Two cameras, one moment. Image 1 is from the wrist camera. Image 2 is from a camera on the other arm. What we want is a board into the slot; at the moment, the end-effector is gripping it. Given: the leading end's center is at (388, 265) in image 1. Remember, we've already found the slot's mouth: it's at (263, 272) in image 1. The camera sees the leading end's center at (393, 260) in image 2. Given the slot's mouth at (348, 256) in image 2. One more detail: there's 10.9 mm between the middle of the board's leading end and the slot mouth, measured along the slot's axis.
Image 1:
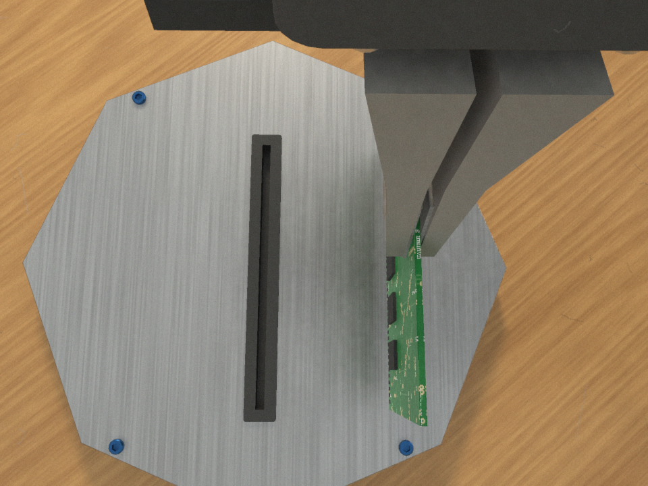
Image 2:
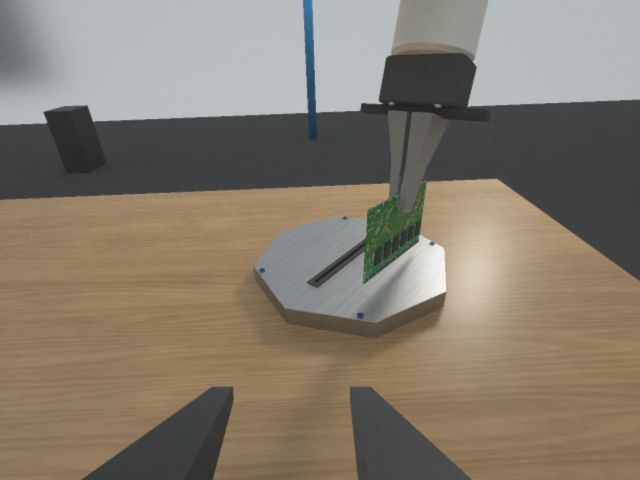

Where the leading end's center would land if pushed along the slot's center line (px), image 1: (384, 269)
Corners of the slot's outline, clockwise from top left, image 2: (314, 280), (373, 235), (376, 236), (317, 281)
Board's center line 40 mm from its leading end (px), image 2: (398, 214)
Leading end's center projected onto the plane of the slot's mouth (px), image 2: (392, 271)
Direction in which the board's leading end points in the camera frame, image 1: [0.00, 0.24, 0.97]
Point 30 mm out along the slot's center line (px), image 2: (348, 227)

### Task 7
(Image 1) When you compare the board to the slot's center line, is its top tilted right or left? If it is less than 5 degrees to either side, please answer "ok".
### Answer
ok
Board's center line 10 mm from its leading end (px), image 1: (392, 259)
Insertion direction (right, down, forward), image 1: [-0.02, 0.15, 0.99]

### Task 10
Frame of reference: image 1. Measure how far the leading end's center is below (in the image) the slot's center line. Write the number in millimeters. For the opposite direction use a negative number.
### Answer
-1.3
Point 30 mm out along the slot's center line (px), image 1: (254, 262)
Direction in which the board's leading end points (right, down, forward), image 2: [0.00, 0.91, 0.42]

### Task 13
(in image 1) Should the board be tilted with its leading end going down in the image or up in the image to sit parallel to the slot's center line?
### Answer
Up

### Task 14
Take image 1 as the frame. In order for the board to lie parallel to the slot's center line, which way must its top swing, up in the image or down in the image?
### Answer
Down

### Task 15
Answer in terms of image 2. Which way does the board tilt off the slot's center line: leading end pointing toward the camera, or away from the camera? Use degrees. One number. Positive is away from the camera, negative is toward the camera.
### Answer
-4.9

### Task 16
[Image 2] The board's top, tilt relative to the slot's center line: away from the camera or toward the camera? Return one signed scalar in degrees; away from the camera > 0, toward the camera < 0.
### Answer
4.9
